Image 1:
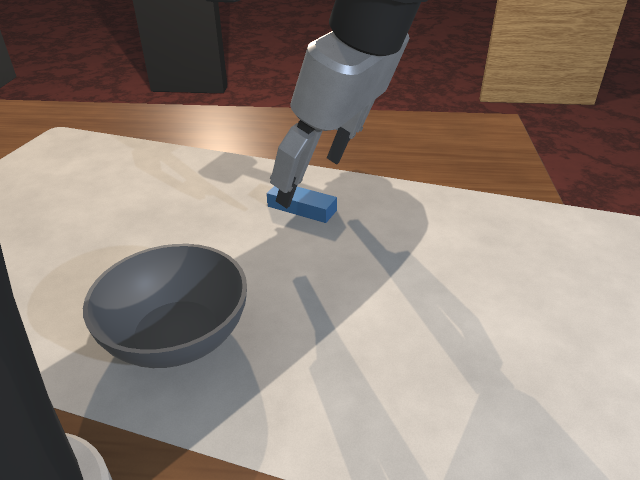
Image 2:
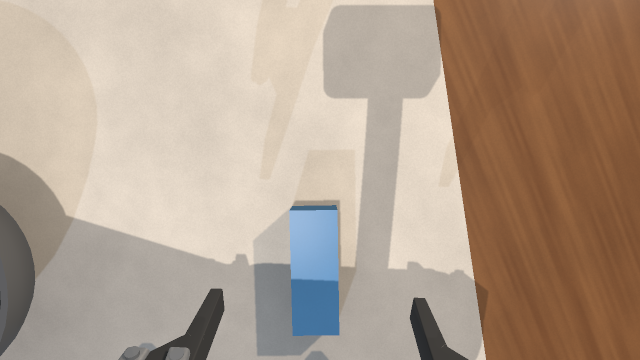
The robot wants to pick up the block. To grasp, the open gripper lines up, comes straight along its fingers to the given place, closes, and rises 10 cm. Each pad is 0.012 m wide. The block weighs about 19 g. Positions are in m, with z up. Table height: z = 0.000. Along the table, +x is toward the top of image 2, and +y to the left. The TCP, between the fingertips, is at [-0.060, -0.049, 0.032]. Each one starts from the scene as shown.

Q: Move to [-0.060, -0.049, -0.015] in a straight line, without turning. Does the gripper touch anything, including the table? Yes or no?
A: Yes

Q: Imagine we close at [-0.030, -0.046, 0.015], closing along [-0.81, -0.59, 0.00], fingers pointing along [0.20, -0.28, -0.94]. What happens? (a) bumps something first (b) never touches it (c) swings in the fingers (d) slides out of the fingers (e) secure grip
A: d

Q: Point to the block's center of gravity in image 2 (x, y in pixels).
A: [315, 268]

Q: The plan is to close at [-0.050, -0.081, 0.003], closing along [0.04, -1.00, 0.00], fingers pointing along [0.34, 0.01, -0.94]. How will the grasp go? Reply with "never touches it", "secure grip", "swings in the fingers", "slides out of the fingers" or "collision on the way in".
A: collision on the way in

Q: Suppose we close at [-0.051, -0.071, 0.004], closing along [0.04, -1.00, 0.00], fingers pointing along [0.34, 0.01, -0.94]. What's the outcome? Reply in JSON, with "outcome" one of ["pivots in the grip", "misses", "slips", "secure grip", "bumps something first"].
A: {"outcome": "secure grip"}

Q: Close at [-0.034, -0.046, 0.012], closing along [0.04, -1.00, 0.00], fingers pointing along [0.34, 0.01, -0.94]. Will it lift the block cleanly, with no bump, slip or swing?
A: Yes
